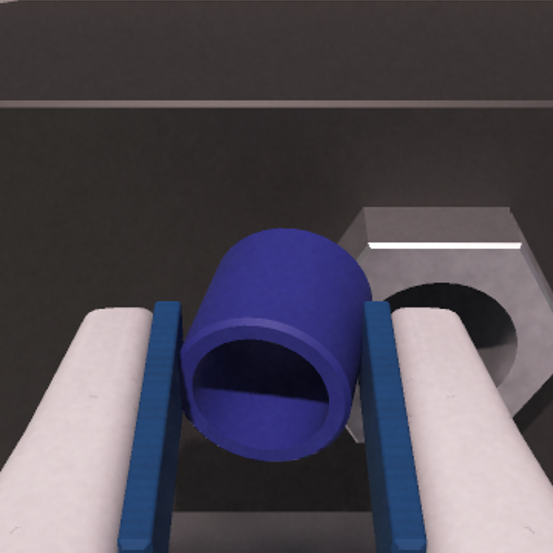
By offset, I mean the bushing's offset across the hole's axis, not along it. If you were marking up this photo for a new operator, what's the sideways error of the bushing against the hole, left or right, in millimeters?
Left, 13.2 mm
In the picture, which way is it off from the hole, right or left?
left
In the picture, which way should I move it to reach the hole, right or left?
right
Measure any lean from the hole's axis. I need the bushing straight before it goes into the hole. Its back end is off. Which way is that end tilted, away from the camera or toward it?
Toward the camera.
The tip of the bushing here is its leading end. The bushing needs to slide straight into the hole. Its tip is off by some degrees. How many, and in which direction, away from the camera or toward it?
2 degrees, away from the camera.
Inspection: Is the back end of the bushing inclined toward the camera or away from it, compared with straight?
The back end is inclined 2° toward the camera.
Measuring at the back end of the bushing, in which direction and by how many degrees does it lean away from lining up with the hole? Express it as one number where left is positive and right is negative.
+11°
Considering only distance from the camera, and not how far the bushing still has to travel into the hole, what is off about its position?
It is too close to the camera
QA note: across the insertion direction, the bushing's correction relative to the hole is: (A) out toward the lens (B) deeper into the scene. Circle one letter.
B
